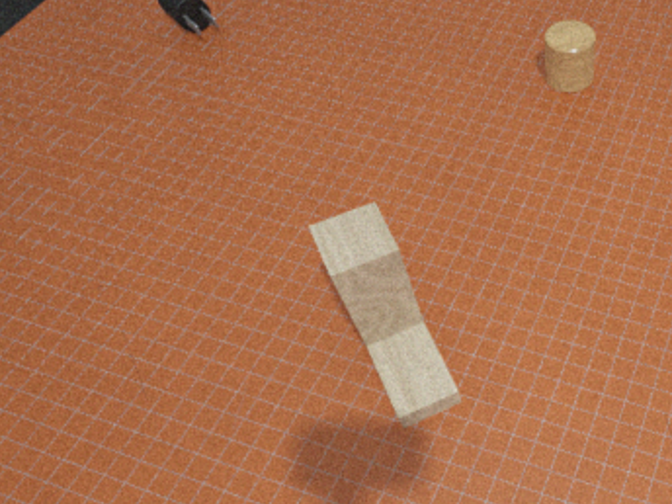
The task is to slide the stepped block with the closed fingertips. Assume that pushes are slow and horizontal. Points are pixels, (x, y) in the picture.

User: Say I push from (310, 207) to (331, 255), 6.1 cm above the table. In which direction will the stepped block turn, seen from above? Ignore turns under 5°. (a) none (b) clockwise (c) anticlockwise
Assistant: c
